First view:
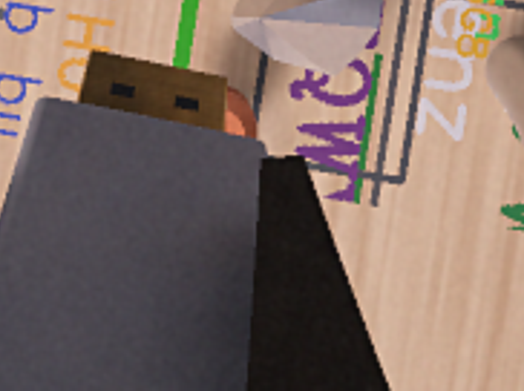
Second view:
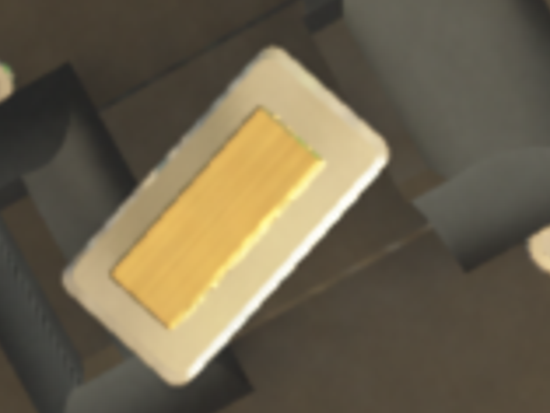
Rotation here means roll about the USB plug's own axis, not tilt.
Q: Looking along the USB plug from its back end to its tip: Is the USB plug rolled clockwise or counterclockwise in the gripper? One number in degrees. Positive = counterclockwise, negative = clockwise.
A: -19
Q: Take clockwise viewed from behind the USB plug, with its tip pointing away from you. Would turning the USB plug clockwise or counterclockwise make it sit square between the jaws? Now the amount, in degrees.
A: 19° counterclockwise
